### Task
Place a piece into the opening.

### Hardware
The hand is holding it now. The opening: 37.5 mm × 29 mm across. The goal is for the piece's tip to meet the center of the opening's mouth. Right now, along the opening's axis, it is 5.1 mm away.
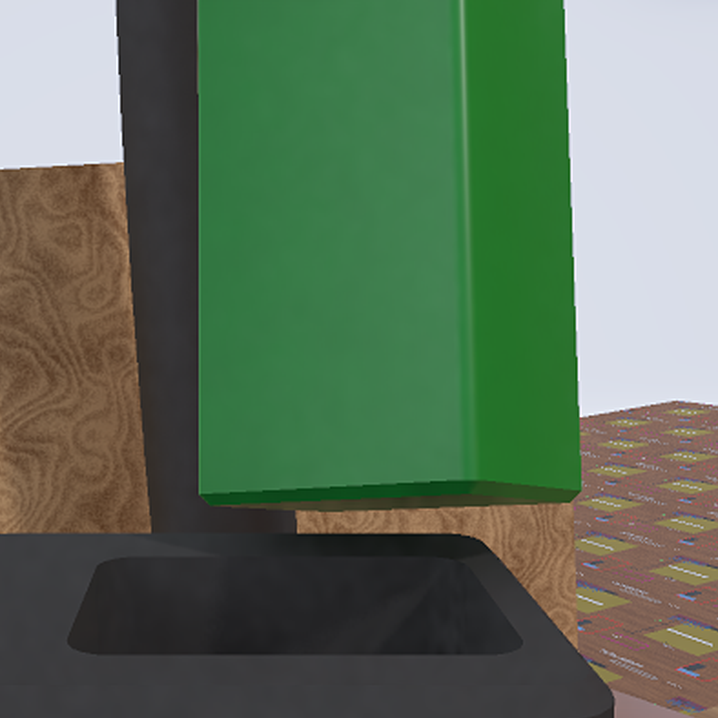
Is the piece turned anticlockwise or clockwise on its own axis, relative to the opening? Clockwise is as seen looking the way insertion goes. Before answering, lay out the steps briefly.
Across its leading end, its midline runs from [272, 509] to [524, 498]
Matched to the opening, that would run from [241, 505] to [534, 503]
So it's rolled about 40° clockwise
Answer: clockwise
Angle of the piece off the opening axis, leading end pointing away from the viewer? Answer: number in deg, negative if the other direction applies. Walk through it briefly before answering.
If it were straight, the piece would be seen about 77° from end-on
It's seen about 93° from end-on
Its back end leans 93 - 77 = 16° away from the viewer, so its leading end points toward the viewer
Answer: -16
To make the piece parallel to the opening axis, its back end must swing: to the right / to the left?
right
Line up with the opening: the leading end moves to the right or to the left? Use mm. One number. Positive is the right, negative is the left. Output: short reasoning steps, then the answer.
Leading end at [388, 504], opening at [288, 599]
Gap along the axis ≈ 5.1 mm
Pushed straight in, it lands at [386, 551]
Its miss has a component of 97.5 px to the right
Scale that way ≈ 10.2 px/mm
Offset = 97.5 / 10.2 = 9.6 mm
Answer: -9.6
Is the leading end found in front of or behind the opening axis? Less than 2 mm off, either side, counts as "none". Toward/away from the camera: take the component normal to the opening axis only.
behind
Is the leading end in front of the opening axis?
no
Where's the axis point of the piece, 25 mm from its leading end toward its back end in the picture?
[383, 270]
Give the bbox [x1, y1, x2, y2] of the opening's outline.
[60, 556, 534, 655]
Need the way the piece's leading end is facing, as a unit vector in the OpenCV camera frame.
[0.00, 0.99, -0.11]
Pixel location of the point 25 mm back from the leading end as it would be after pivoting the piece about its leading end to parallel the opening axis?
[393, 263]
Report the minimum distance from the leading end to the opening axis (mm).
19.9
